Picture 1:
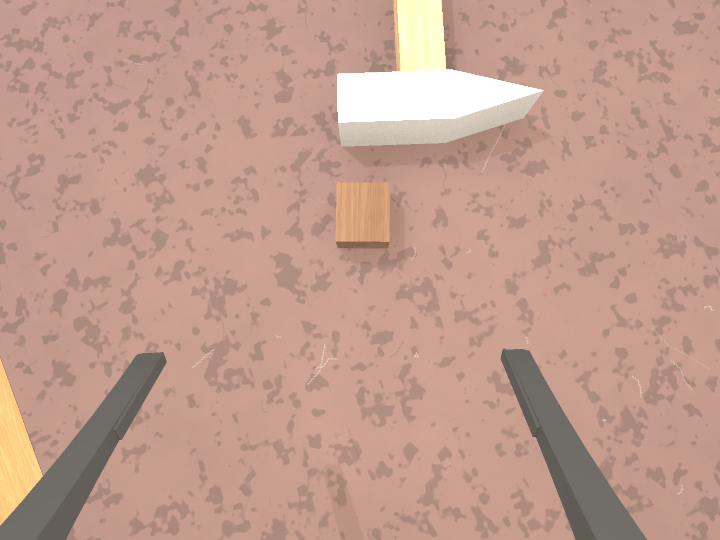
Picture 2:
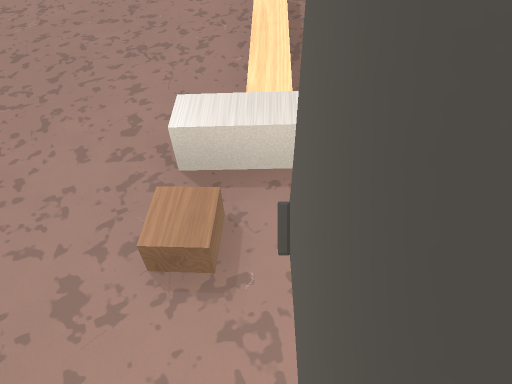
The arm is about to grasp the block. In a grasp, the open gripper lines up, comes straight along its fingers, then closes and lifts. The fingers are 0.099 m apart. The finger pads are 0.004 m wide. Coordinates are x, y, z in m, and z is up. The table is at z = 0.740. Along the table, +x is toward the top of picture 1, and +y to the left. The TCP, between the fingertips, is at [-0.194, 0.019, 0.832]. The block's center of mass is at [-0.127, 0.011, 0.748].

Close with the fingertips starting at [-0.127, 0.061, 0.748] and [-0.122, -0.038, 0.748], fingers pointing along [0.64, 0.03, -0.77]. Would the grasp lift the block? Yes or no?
Yes
